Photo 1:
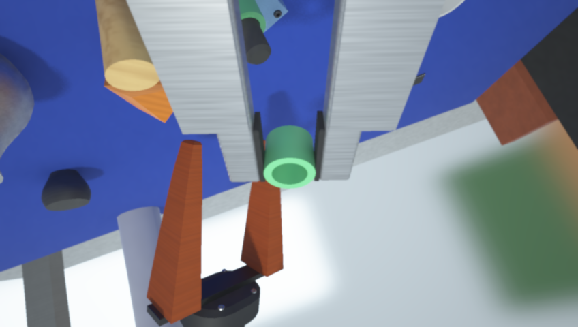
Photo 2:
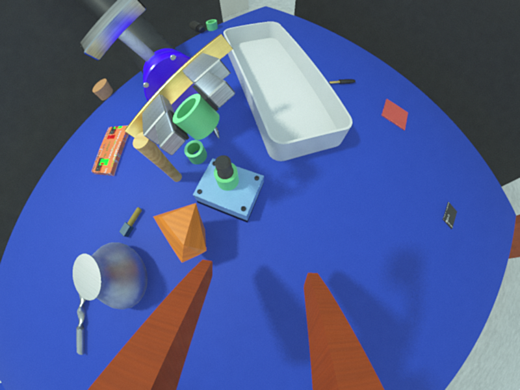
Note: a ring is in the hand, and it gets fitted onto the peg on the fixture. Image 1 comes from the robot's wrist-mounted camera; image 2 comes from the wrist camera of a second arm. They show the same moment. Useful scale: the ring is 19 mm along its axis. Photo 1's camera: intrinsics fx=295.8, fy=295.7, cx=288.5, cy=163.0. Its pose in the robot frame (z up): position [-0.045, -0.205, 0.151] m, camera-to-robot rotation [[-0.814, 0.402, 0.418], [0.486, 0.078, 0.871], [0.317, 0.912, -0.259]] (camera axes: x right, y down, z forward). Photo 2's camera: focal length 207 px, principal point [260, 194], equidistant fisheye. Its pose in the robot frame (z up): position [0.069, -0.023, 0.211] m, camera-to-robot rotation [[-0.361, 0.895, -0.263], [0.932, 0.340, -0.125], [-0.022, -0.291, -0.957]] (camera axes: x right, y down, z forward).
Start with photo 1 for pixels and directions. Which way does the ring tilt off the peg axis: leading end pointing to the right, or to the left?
right
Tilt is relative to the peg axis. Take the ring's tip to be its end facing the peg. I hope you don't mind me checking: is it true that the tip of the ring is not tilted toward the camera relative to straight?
Yes
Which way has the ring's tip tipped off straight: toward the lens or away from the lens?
Away from the lens, by 24.2°.
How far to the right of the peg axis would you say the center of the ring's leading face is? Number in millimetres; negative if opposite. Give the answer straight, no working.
-4.6
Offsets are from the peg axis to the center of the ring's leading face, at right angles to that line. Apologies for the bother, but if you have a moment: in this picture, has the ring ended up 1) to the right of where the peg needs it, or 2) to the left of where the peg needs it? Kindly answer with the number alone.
2
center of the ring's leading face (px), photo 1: [289, 141]
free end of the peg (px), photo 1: [260, 57]
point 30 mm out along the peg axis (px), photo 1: [282, 104]
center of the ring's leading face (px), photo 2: [205, 125]
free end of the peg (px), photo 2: [222, 160]
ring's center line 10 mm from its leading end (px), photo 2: [195, 116]
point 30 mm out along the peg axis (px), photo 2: [216, 139]
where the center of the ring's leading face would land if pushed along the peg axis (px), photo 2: [218, 164]
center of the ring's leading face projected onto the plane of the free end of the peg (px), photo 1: [251, 61]
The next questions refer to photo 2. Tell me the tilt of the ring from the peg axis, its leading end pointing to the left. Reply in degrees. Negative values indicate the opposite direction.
-26.1
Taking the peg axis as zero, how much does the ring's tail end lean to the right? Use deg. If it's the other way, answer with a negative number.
-26.1
